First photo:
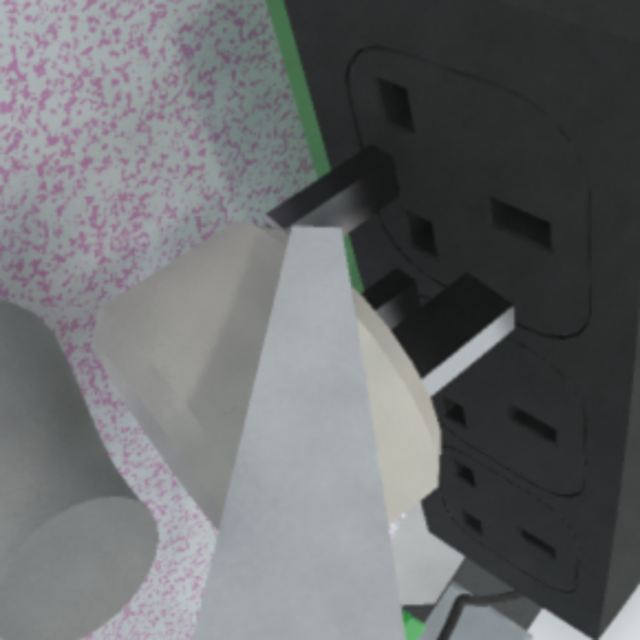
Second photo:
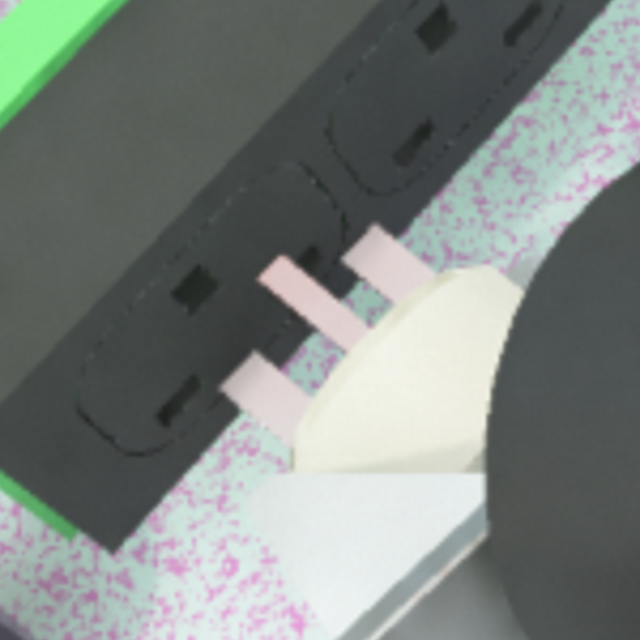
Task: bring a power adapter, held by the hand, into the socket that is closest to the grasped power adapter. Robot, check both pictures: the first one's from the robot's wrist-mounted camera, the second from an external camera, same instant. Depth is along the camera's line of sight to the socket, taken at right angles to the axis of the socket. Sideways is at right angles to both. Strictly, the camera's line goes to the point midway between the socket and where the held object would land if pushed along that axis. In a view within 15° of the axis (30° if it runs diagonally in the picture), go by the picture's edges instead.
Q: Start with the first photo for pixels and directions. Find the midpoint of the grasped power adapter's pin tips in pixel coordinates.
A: (450, 267)

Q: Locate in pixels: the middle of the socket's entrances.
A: (467, 201)

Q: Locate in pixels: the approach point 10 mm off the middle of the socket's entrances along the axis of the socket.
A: (416, 253)

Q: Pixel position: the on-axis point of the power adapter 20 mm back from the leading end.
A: (325, 360)

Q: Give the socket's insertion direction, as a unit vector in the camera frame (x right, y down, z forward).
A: [0.69, -0.59, 0.43]

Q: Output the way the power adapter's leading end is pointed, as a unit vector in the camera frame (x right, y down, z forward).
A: [0.79, -0.51, 0.34]

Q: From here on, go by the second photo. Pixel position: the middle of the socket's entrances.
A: (217, 310)

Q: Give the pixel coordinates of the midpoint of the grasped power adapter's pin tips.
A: (284, 287)

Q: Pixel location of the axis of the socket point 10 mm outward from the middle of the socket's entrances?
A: (273, 353)

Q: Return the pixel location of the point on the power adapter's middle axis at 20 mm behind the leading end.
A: (400, 384)

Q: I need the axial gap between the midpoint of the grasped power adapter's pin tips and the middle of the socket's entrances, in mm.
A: 4.9

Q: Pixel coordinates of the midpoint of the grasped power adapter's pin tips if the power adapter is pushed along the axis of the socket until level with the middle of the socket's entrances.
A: (257, 267)

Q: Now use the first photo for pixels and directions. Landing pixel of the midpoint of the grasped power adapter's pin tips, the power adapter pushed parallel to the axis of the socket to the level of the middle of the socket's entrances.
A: (473, 242)

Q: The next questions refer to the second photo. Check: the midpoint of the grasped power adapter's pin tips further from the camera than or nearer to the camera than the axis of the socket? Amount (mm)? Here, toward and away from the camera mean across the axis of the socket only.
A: 0.5 mm further

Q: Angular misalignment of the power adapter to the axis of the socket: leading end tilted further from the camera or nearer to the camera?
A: Nearer

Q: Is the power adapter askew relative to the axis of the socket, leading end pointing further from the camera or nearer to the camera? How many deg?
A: 9 degrees nearer

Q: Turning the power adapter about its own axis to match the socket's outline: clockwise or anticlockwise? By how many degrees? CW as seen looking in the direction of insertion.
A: 0 degrees

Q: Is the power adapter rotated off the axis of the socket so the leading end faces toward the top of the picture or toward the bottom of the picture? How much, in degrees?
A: 2 degrees up

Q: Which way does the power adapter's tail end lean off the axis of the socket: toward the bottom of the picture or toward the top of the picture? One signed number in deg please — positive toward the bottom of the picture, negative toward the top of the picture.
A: 2

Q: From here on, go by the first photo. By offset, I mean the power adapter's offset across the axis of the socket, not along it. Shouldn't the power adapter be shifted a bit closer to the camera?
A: Yes
